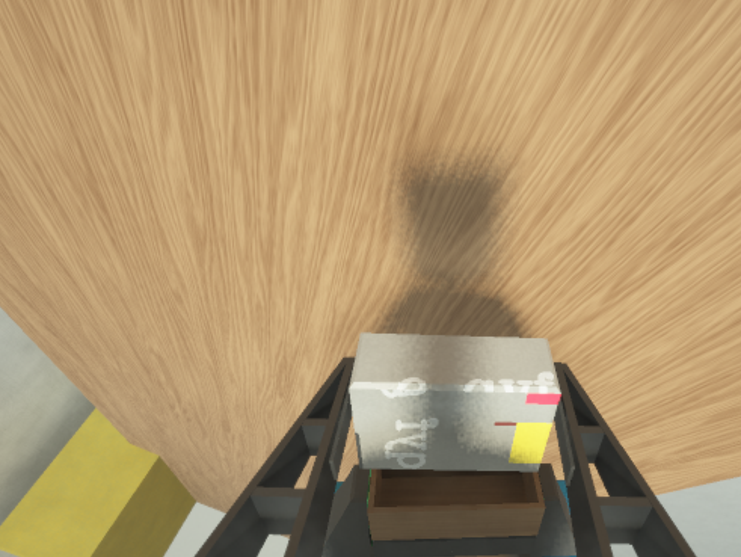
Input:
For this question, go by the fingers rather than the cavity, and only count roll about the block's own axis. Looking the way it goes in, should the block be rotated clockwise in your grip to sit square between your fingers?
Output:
Yes

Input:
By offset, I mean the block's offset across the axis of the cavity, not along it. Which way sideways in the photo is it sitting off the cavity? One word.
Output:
left

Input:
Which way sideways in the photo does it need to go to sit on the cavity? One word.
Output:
right

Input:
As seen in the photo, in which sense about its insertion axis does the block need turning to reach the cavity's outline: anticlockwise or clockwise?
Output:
anticlockwise

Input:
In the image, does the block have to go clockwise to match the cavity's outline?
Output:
No.
